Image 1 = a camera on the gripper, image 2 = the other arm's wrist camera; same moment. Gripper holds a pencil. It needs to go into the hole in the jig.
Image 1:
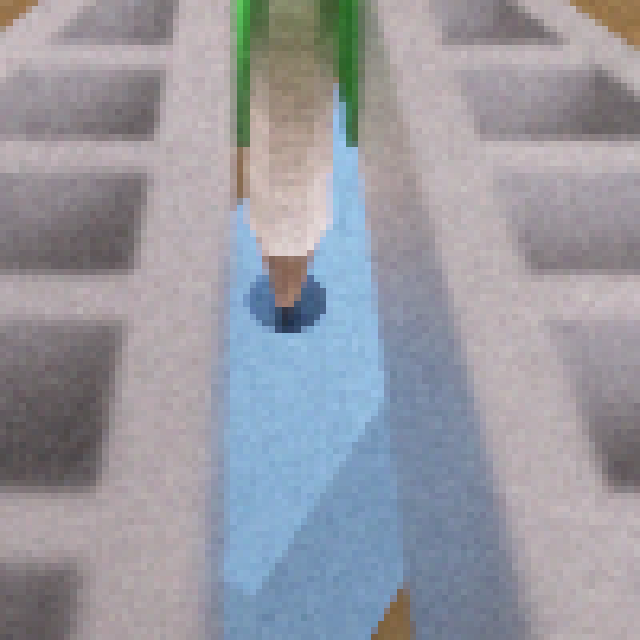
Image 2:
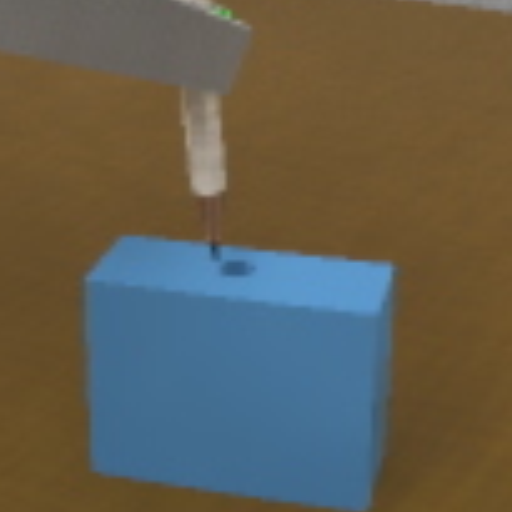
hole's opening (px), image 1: [287, 300]
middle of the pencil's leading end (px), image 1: [285, 319]
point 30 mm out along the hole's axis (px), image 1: [291, 89]
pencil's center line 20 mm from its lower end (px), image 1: [288, 199]
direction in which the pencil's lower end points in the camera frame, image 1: [0.00, 0.72, 0.69]
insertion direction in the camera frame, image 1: [0.00, 0.79, 0.61]
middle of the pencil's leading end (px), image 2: [215, 259]
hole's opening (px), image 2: [236, 268]
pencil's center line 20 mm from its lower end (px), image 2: [206, 170]
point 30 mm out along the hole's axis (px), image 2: [237, 131]
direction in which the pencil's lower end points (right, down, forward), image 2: [0.07, 0.93, 0.35]
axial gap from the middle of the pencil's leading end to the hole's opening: 2.5 mm
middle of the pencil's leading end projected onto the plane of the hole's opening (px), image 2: [215, 270]
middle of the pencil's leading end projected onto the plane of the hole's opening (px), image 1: [285, 335]

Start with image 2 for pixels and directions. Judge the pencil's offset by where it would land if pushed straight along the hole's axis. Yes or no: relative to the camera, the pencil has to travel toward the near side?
No

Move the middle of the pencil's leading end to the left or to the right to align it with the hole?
right

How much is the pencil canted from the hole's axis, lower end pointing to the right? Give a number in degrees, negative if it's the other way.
6

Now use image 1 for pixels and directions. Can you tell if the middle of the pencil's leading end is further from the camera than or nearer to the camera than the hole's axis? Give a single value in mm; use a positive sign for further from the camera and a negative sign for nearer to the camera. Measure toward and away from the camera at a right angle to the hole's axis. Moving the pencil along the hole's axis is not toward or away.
-4.3

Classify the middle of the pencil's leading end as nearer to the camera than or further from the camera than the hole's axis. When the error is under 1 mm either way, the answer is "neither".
nearer

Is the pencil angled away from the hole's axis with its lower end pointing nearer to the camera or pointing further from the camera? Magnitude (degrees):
6° further
